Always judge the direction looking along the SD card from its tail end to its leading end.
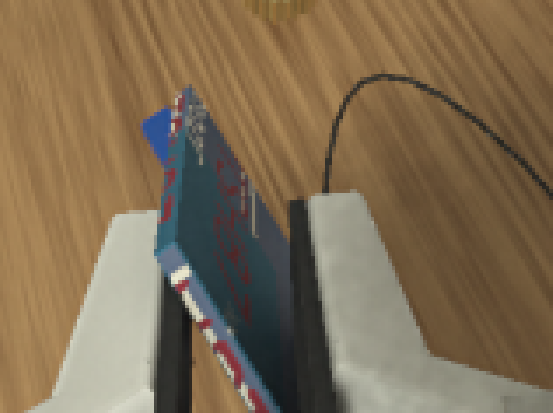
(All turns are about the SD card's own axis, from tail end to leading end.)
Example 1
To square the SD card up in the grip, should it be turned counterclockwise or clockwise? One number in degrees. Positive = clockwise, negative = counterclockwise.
30

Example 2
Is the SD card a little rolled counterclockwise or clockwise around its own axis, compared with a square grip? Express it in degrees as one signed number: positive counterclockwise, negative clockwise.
30
